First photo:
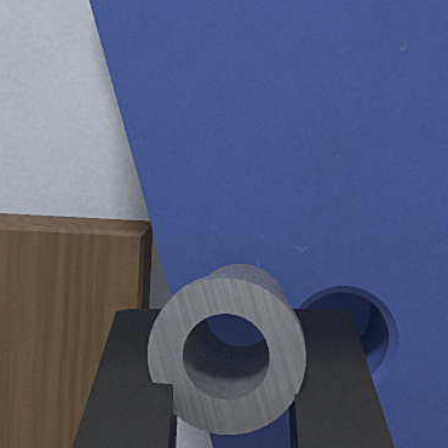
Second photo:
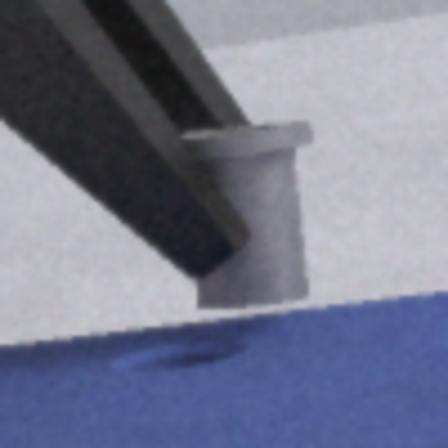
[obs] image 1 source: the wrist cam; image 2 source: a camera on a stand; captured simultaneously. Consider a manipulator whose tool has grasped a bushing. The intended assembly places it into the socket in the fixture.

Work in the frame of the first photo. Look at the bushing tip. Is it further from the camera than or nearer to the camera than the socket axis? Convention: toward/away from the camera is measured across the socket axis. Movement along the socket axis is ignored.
Nearer
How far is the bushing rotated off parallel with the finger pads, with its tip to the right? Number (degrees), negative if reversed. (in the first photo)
5
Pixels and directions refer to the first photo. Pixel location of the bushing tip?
(240, 311)
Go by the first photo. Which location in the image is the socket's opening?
(342, 341)
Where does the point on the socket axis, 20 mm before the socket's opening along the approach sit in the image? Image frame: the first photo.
(372, 403)
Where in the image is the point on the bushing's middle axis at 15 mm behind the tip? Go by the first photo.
(227, 350)
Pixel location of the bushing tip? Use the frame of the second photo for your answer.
(253, 302)
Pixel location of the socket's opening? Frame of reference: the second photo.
(180, 355)
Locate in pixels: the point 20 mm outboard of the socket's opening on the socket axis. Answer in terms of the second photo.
(152, 152)
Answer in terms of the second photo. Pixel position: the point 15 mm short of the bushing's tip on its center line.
(238, 150)
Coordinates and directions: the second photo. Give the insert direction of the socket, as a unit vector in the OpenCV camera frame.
[0.14, 0.97, 0.18]
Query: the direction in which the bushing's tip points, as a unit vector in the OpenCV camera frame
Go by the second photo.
[0.11, 0.99, 0.10]
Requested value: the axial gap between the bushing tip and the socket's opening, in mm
3 mm
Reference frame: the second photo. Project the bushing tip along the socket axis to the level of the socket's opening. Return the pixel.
(257, 327)
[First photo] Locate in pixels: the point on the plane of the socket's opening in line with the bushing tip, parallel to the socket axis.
(240, 305)
